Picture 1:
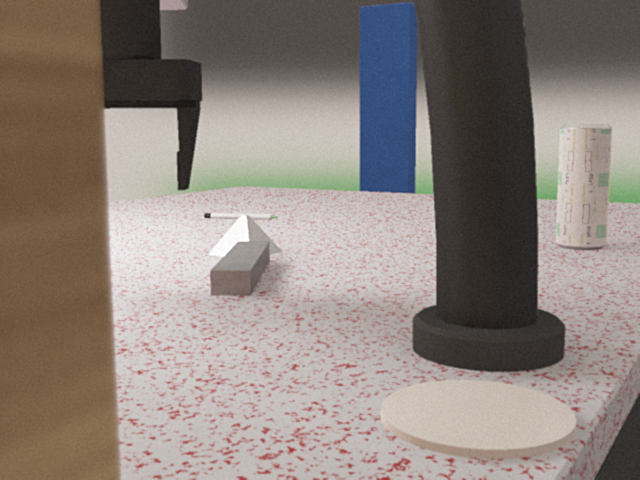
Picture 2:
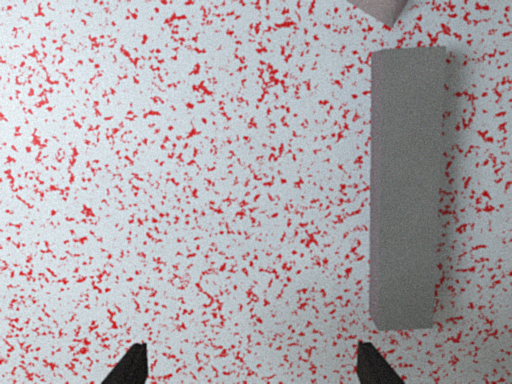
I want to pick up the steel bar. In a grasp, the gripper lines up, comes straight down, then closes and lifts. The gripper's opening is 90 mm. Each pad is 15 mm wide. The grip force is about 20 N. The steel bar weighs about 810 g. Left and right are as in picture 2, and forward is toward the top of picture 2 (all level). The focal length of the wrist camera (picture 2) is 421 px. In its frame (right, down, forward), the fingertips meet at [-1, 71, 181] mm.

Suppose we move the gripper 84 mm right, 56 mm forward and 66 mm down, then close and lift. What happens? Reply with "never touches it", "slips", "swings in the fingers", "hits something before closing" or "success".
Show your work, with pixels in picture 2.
Open fingertips: [322, 195] and [484, 194]
Their height above the table: 16 mm
Way in: clear.
The fingers overlap it by 4 mm from their tips.
Width at the pads: 32 mm
Once gripped, the pads press on it head-on.
Weight: about 810 g
Center of mass: [403, 195], 1 mm horizontally from the middle of where it's gripped
The pads can hold that.
Answer: success

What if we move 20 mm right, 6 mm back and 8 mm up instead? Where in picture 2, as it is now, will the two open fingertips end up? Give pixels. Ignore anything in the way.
[192, 381] and [408, 379]

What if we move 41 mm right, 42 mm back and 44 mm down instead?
[246, 376] and [407, 375]
